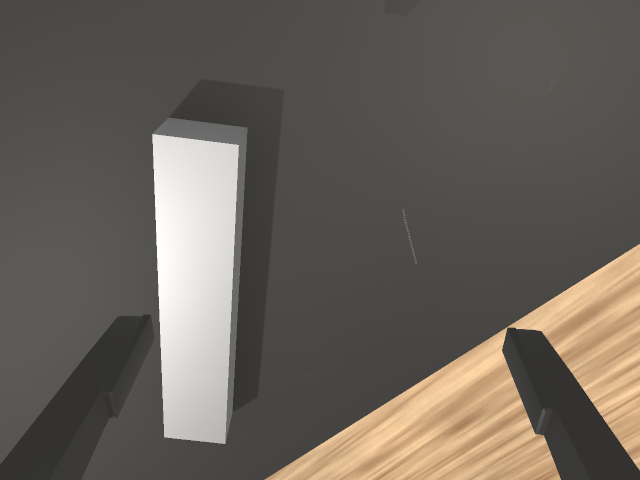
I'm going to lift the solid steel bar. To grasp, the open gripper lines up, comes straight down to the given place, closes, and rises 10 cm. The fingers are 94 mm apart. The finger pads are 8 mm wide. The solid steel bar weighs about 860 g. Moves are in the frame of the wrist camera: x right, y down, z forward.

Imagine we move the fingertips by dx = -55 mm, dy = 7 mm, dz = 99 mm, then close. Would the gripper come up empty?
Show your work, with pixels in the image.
Open fingertips: [101, 306] and [305, 313]
Their height above the table: 14 mm
Way in: clear.
The fingers overlap it by 7 mm from their tips.
Width at the pads: 32 mm
Once gripped, the pads press on it about 5° from head-on.
Weight: about 860 g
Center of mass: [200, 302], 2 mm horizontally from the middle of where it's gripped
The pads can hold that.
Answer: No.

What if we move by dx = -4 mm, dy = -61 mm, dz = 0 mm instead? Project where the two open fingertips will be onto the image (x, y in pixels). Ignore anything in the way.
[137, 101] and [487, 110]

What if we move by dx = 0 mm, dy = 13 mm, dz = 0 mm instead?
[153, 373] and [504, 386]

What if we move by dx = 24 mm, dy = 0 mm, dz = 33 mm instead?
[256, 309] and [540, 319]

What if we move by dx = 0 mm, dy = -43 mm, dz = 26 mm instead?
[179, 178] and [474, 187]

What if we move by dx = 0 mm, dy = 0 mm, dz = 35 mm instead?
[186, 308] and [467, 318]

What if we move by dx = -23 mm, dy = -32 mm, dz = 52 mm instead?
[134, 216] and [390, 224]

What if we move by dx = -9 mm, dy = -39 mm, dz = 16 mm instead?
[139, 187] and [453, 197]
